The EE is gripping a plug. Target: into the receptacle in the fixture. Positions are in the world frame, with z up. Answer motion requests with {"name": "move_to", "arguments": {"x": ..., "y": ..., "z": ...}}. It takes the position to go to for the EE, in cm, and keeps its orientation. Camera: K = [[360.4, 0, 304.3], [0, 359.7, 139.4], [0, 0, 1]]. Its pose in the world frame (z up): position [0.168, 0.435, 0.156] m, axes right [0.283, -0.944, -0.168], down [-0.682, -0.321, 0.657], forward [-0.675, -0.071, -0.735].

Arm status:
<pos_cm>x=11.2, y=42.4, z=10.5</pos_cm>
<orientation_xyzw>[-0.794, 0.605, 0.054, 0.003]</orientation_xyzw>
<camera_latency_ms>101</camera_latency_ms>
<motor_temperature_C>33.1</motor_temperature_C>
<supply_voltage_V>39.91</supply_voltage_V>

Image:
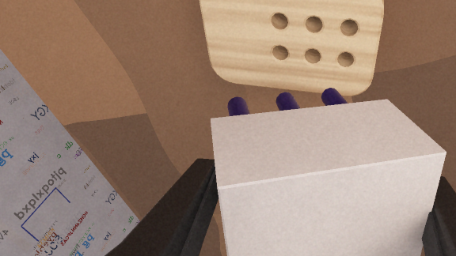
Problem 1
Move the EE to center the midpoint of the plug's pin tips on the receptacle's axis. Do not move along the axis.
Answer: {"name": "move_to", "arguments": {"x": 11.3, "y": 42.4, "z": 10.5}}
